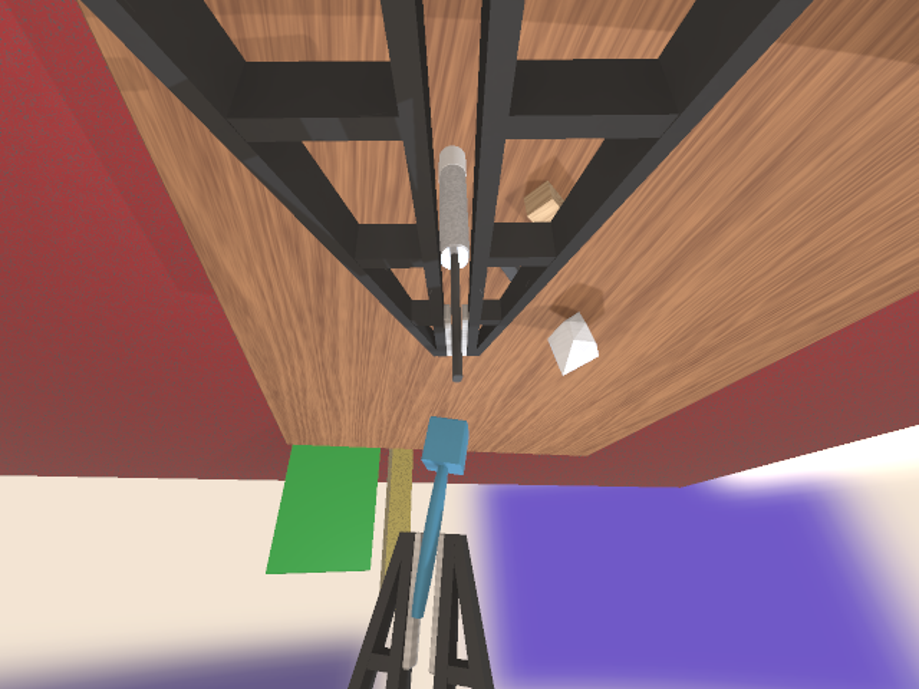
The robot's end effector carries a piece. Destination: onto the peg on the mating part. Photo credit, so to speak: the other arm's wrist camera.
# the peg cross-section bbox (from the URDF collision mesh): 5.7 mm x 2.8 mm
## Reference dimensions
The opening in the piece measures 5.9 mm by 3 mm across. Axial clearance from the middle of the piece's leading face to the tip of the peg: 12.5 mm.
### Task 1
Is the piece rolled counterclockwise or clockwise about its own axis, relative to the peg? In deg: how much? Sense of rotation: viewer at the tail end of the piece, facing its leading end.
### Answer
Counterclockwise, 9 degrees

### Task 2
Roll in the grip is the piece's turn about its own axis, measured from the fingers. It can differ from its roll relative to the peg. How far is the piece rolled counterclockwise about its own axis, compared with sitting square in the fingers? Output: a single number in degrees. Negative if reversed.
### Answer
-15

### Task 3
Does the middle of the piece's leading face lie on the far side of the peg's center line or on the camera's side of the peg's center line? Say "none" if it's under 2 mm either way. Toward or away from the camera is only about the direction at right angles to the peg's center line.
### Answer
Far side

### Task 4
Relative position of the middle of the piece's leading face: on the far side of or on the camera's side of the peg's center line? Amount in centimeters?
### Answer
Far side, 0.52 cm

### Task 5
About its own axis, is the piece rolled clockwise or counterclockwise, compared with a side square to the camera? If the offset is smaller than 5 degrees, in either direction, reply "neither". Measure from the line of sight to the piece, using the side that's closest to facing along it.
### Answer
Counterclockwise

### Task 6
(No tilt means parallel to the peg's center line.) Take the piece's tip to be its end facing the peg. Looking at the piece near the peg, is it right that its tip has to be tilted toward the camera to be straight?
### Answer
Yes

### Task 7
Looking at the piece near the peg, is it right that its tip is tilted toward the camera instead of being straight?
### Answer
No
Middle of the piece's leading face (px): (450, 425)
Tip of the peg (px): (457, 378)
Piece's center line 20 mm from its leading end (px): (437, 499)
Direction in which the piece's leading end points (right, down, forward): [0.16, -0.85, 0.50]
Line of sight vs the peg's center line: 68 degrees
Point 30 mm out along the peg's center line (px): (460, 488)
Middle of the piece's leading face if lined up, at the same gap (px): (458, 420)
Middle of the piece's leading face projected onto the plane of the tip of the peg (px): (449, 385)
